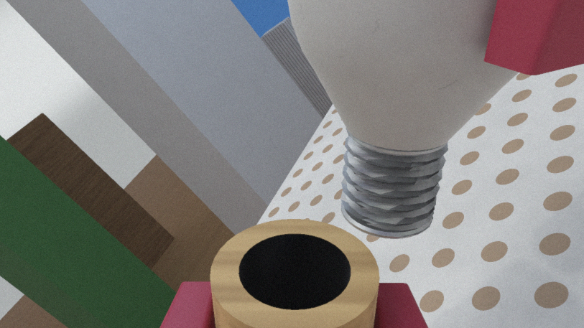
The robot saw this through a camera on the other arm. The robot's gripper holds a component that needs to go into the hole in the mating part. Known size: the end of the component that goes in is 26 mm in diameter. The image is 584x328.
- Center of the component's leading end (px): (385, 212)
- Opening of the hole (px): (294, 267)
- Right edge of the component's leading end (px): (428, 216)
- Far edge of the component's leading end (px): (384, 191)
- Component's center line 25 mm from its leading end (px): (397, 130)
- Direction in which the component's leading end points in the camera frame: [-0.02, 0.87, 0.49]
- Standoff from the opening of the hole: 0.3 mm
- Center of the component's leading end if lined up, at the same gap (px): (294, 266)
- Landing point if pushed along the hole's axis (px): (385, 214)
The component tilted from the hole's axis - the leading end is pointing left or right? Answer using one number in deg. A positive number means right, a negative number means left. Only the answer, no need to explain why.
-1
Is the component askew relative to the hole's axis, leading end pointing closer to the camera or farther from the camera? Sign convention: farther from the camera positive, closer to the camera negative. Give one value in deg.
-1
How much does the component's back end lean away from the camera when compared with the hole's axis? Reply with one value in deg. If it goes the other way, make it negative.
1
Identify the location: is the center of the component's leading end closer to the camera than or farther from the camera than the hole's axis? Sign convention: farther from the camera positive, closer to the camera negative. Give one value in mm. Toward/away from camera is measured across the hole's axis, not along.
25.5
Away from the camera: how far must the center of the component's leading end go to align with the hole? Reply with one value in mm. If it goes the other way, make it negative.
-25.5
